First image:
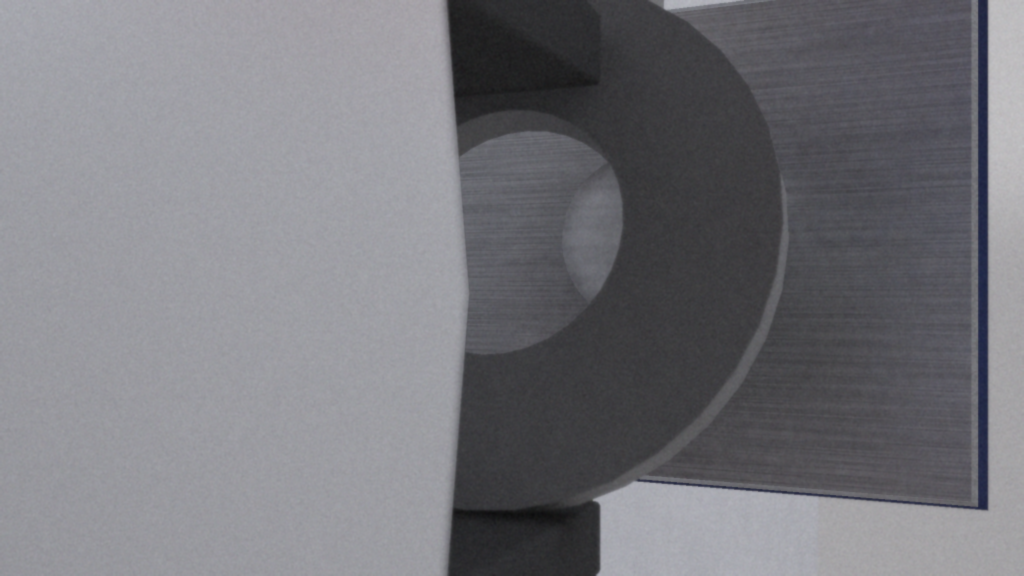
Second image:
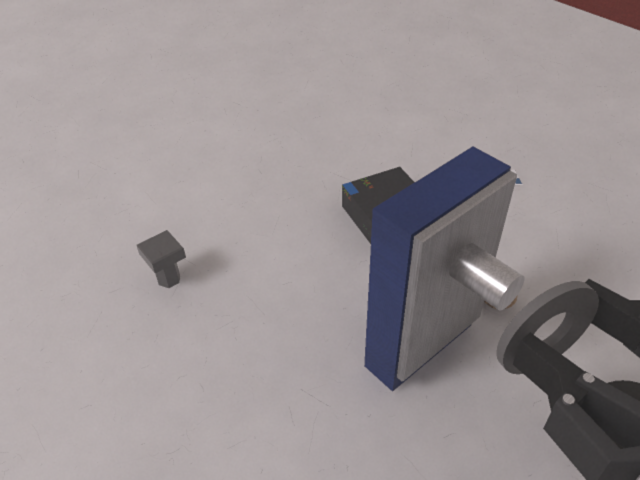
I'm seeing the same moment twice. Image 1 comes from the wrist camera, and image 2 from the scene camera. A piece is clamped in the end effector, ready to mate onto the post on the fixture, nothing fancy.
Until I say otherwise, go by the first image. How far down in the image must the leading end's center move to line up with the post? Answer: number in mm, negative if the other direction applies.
-2.6
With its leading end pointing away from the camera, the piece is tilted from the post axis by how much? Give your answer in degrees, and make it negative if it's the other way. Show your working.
Leading end at x=515, y=244
10 mm back along its center line: x=479, y=211
If it were straight, that would be at x=472, y=239
The difference has a component of 0.7 px towards the camera
At about 9.32 px/mm, that's 0.7 / 9.32 = 0.1 mm
Its rear end leans asin(0.1 / 10) = 1° that way, so its leading end points away from the camera
So: 1
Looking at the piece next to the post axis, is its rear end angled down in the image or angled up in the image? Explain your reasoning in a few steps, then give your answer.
Leading end at x=515, y=244
10 mm back along its center line: x=479, y=211
If it were straight, that would be at x=472, y=239
The difference has a component of 28.8 px up in the image
At about 10.44 px/mm, that's 28.8 / 10.44 = 2.8 mm
Its rear end leans asin(2.8 / 10) = 16° that way, so its leading end points down in the image
So: Up
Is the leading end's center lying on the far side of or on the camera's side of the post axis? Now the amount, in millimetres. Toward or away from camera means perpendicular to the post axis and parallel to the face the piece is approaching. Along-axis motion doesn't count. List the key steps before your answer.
The first image: leading end at x=515, y=244, post at x=642, y=238
The second image: leading end at x=543, y=325, post at x=511, y=293
Let g be the gap along the axis, d the offset away from the first image's camera, and s the offset downward in the first image
s ≈ 2.6 mm
In the first image it looks 12.9 mm out along the axis: 0.29 g + 0.96 d - 0.04 s = 12.9
In the second image it looks 20.8 mm out along the axis: 0.96 g + 0.18 d + 0.21 s = 20.8
Solving: g = 19.7 mm, d = 7.6 mm
So: 7.6 mm to the far side
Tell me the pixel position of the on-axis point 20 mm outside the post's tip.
x=584, y=228
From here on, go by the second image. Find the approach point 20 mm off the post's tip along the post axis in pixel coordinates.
x=546, y=317
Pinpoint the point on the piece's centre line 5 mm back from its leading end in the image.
x=551, y=332
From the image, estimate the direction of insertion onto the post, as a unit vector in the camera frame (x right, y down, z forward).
[-0.66, -0.51, 0.55]
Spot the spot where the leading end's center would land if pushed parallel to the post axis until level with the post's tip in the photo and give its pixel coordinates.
x=509, y=302
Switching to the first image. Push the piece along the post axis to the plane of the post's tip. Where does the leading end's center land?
x=580, y=251
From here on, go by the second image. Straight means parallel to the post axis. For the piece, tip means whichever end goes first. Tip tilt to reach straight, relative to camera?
13° toward the camera.
